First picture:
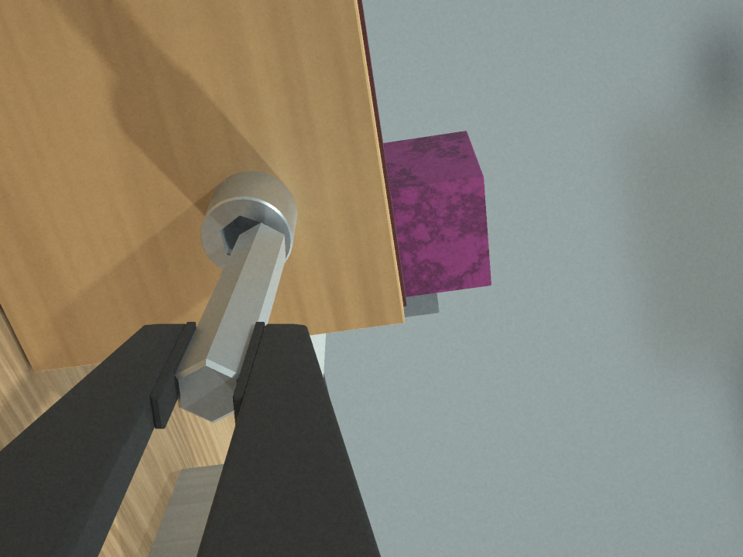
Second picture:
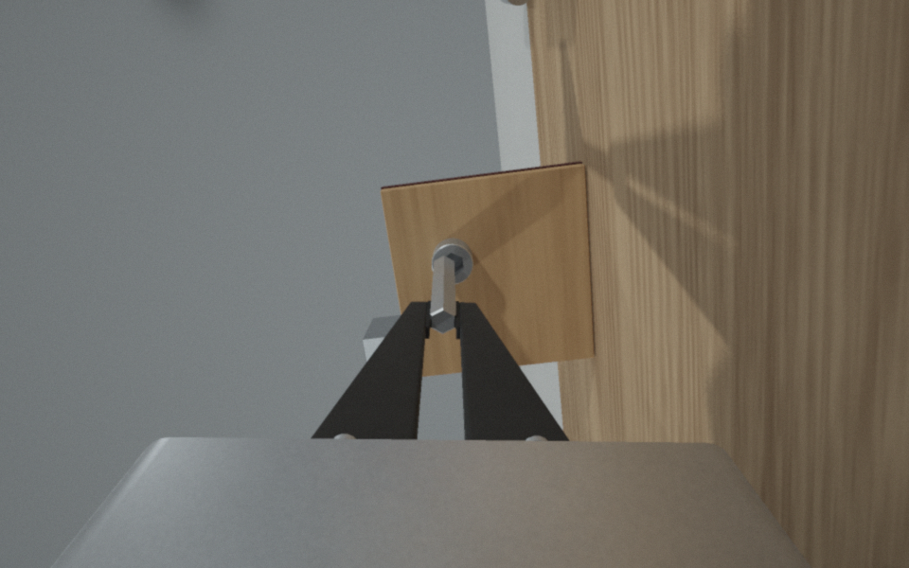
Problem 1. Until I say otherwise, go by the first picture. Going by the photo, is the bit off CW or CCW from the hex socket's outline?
It's off 9° CW.
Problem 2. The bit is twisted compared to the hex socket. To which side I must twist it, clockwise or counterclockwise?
Counterclockwise
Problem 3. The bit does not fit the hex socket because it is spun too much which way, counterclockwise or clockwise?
clockwise
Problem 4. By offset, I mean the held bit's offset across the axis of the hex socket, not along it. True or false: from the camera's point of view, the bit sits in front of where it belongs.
True
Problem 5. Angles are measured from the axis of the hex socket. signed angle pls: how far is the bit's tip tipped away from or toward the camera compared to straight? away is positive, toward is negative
+6°
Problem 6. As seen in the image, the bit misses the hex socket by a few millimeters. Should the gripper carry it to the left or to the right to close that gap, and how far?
To the left, 3.4 mm
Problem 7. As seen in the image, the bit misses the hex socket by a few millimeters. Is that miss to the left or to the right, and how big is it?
To the right, 3.4 mm
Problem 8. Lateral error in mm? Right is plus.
3.4 mm
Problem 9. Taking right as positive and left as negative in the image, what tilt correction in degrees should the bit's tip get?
-3°
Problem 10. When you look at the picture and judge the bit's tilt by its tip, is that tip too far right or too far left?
The tip is too far right.
